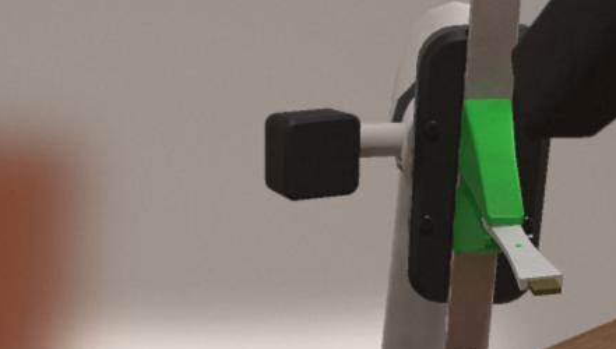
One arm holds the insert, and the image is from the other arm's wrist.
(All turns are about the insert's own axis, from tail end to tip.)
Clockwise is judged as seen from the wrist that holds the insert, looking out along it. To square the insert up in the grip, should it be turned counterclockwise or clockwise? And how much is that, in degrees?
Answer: Counterclockwise, 8 degrees
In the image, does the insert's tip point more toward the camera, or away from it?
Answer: Toward
